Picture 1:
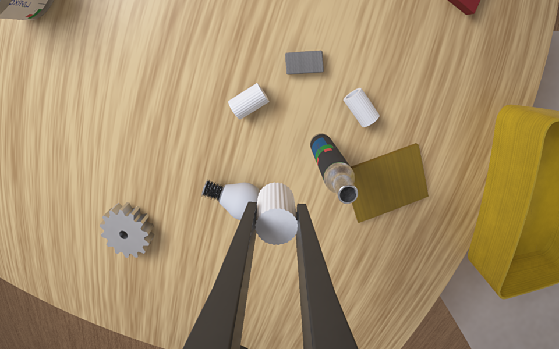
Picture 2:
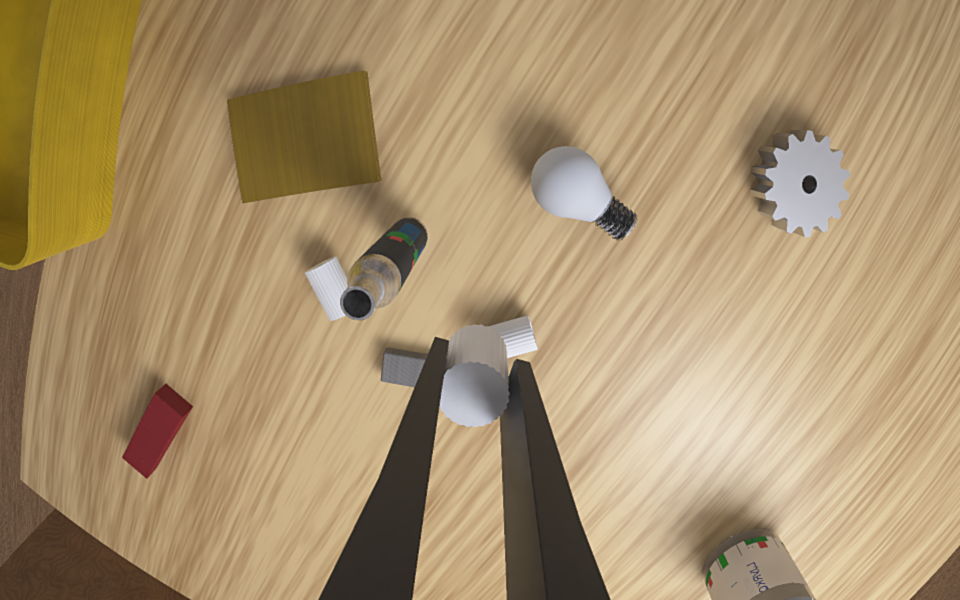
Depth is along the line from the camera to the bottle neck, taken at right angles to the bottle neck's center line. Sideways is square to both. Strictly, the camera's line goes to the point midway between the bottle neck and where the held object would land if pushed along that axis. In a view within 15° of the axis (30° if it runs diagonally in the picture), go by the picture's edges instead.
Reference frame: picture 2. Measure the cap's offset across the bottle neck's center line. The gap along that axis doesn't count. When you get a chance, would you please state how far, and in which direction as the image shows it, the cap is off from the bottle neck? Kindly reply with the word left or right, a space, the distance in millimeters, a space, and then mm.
right 39 mm
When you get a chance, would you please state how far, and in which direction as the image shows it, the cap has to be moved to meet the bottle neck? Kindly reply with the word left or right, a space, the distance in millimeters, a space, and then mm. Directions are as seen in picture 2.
left 39 mm
